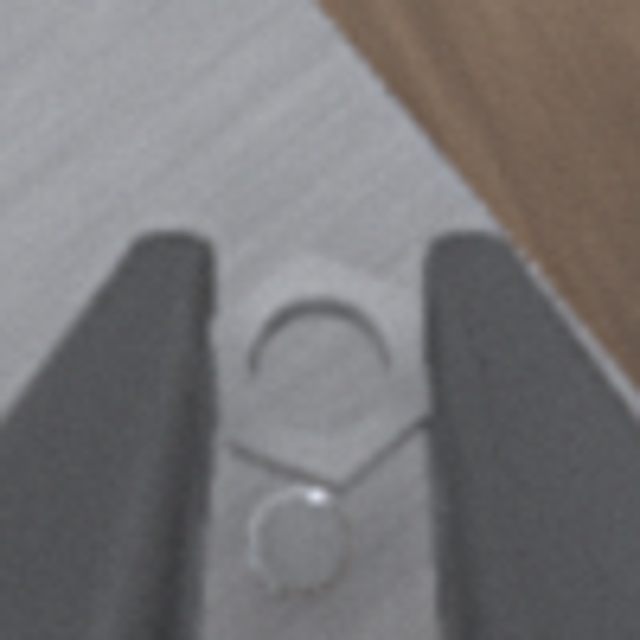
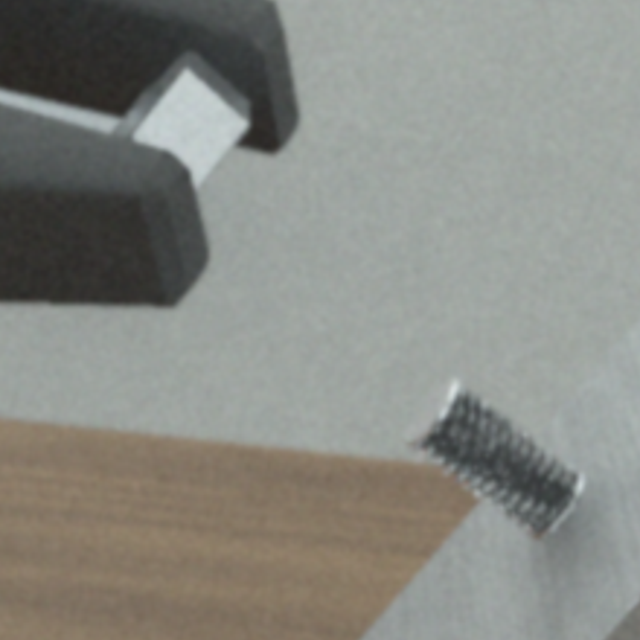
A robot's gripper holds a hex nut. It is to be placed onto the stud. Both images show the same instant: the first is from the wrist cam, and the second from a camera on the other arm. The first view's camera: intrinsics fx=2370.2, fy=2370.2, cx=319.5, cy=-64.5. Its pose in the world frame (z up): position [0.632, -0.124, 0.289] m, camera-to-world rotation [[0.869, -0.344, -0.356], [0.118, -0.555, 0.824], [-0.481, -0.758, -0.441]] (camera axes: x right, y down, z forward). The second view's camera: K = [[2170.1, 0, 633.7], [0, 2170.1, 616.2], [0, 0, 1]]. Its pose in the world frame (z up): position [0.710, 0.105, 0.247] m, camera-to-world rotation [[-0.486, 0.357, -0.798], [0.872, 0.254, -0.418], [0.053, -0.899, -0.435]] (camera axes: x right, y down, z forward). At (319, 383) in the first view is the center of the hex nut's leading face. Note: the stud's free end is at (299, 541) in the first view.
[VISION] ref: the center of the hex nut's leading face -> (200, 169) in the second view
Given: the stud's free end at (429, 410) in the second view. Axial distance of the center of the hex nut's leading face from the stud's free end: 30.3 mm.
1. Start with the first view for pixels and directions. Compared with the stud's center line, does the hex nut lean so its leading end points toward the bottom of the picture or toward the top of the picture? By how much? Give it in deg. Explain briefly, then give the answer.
Leading end at (319, 383)
10 mm back along its center line: (319, 356)
If it were straight, that would be at (324, 370)
The difference has a component of 13.9 px toward the top of the picture
At about 16.6 px/mm, that's 13.9 / 16.6 = 0.8 mm
Its back end leans asin(0.8 / 10) = 5° that way, so its leading end points toward the bottom of the picture
Answer: 5° down

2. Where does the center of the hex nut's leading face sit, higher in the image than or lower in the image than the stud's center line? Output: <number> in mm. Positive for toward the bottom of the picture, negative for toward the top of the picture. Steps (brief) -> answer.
Leading end at (319, 383), stud at (299, 541)
Gap along the axis ≈ 30.3 mm
Pushed straight on, it lands at (308, 416)
Its miss has a component of 125.8 px toward the top of the picture
Scale that way ≈ 13.36 px/mm
Offset = 125.8 / 13.36 = 9.4 mm
Answer: -9.4

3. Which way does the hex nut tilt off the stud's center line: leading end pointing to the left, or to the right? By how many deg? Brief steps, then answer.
Leading end at (319, 383)
10 mm back along its center line: (319, 356)
If it were straight, that would be at (324, 370)
The difference has a component of 4.8 px to the left
At about 16.4 px/mm, that's 4.8 / 16.4 = 0.3 mm
Its back end leans asin(0.3 / 10) = 2° that way, so its leading end points to the right
Answer: 2° right
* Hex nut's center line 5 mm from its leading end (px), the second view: (154, 128)
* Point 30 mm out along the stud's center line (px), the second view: (161, 212)
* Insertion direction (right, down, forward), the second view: [0.75, 0.55, 0.36]
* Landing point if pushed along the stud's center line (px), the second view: (479, 379)
